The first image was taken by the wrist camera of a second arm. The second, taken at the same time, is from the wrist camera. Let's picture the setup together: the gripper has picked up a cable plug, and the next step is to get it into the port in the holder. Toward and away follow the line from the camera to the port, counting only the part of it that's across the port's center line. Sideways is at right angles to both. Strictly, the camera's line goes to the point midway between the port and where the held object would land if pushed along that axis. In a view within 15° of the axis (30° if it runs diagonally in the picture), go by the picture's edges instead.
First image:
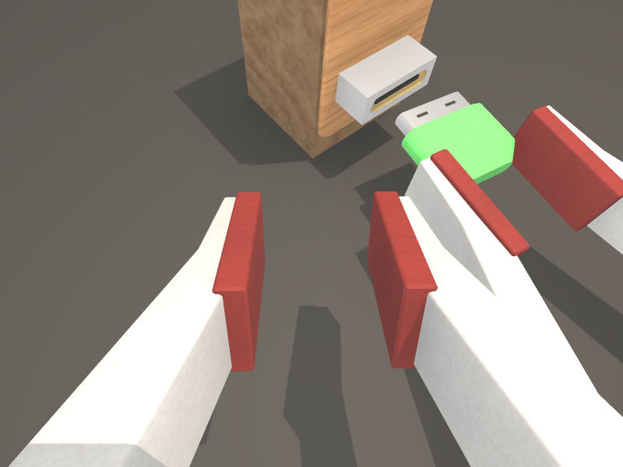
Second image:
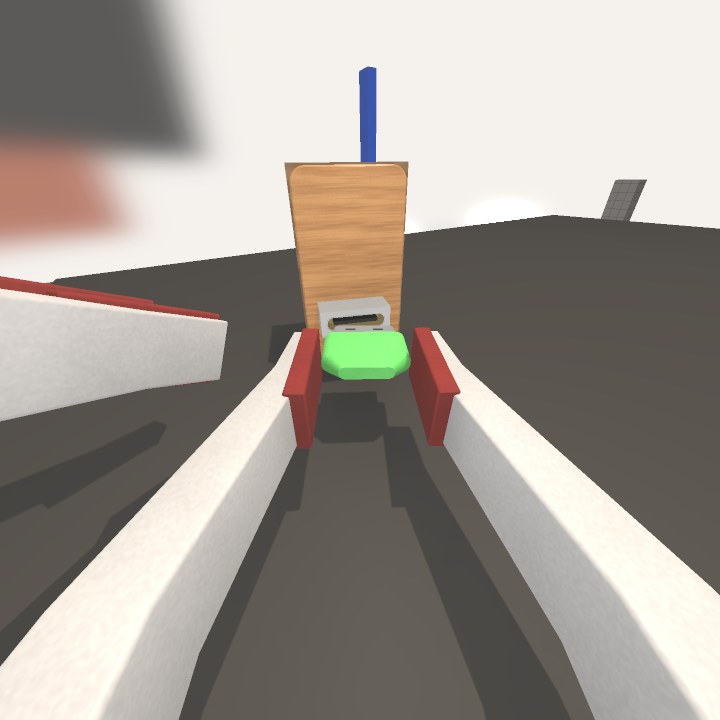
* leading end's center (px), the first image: (427, 107)
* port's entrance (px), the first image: (399, 90)
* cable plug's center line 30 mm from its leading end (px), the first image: (486, 174)
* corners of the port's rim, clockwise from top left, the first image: (373, 101), (428, 67), (423, 81), (370, 114)
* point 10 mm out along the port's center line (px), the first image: (421, 108)
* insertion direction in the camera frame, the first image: [-0.64, -0.69, 0.35]
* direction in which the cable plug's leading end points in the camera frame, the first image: [-0.49, -0.78, 0.39]
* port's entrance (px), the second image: (356, 321)
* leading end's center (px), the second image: (363, 331)
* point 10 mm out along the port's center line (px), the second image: (360, 331)
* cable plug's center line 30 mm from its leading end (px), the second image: (366, 372)
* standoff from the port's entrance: 11.4 mm
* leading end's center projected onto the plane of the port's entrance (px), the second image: (358, 320)
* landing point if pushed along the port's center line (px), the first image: (402, 87)

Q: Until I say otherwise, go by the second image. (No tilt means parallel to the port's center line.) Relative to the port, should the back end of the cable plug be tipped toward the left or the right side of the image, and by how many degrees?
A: Toward the right side, 10 degrees

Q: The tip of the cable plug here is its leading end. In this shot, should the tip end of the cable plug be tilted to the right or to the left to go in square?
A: It should be tilted to the left.

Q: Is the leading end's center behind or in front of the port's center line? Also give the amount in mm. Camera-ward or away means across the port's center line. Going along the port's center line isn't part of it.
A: in front, 0.3 mm

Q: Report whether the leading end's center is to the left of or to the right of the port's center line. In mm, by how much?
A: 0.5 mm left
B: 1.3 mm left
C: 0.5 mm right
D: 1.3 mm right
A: D

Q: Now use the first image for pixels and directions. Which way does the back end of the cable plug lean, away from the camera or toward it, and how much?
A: Toward the camera, 7 degrees.

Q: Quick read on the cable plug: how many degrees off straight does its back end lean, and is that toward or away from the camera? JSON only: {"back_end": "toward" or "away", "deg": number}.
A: {"back_end": "toward", "deg": 7}
